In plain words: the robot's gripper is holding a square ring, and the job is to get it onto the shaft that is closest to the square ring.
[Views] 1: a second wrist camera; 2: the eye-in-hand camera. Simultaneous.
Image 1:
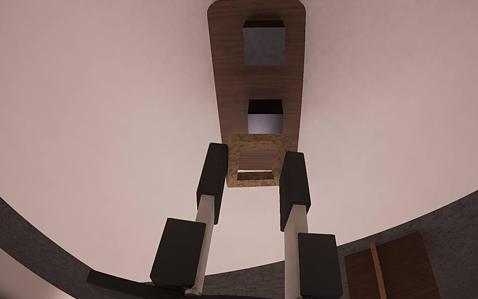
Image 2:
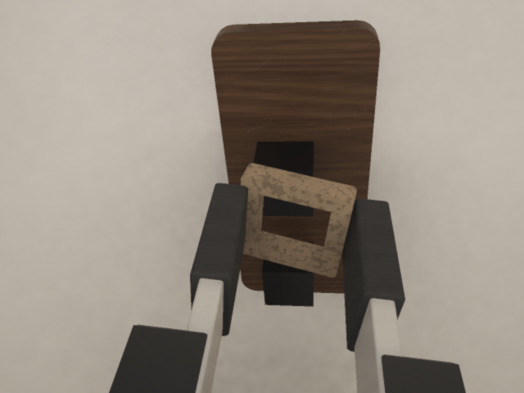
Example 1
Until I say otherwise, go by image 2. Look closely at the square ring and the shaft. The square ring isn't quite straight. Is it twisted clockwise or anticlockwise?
clockwise
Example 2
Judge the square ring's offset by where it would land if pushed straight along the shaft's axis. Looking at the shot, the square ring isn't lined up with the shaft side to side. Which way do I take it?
Left
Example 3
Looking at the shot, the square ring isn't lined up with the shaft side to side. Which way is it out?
Right
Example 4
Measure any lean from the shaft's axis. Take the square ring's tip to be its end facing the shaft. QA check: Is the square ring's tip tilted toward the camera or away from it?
The tip is tilted 2° toward the camera.
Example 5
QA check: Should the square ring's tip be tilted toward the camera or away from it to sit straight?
The tip should be tilted 2° away from the camera.
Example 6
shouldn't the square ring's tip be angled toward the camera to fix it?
no
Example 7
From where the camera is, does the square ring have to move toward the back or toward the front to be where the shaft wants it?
back
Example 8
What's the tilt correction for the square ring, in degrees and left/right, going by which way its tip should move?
11° left
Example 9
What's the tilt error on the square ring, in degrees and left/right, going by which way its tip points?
11° right
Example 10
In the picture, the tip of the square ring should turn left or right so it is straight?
left
